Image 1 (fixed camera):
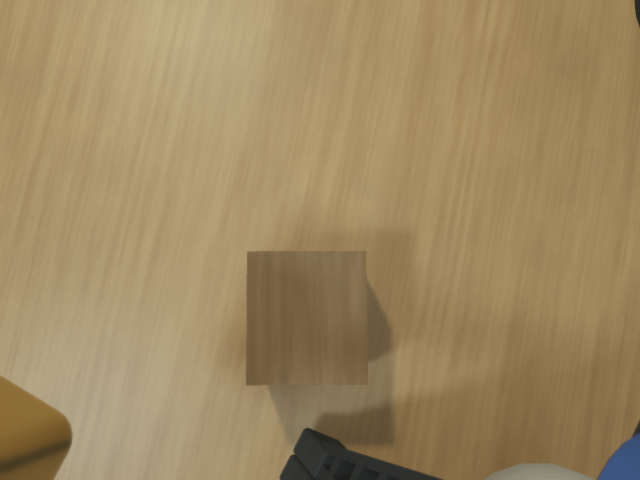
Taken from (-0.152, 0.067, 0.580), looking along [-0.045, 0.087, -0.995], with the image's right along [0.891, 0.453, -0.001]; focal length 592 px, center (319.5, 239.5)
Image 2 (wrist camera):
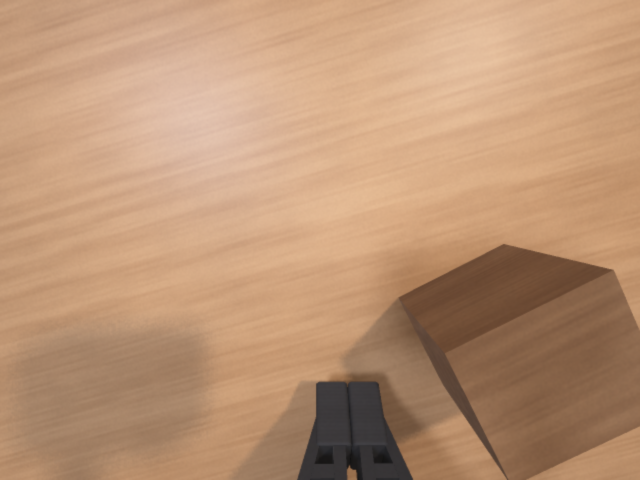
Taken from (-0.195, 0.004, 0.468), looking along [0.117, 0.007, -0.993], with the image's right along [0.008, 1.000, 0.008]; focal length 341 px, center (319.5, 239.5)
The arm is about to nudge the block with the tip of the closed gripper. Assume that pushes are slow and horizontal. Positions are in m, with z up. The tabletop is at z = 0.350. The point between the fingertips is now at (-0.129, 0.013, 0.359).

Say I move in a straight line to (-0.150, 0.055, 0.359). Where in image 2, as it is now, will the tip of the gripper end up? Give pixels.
(471, 333)

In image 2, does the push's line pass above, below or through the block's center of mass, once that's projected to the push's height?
Through it

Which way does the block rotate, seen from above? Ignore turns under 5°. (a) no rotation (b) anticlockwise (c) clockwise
a
